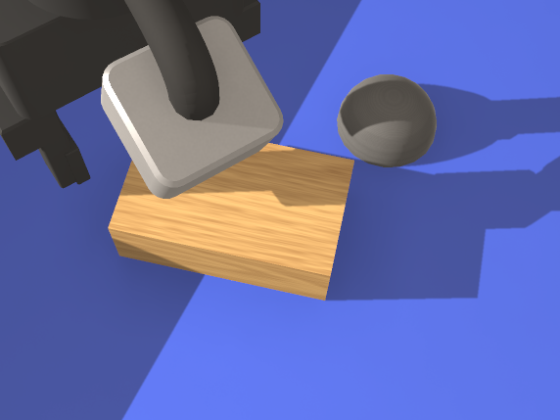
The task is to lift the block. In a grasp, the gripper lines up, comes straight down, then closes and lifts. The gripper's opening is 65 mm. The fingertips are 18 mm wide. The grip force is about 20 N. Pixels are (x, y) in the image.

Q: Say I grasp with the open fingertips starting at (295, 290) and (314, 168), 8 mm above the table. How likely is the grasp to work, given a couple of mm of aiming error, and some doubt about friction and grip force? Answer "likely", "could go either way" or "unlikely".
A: could go either way
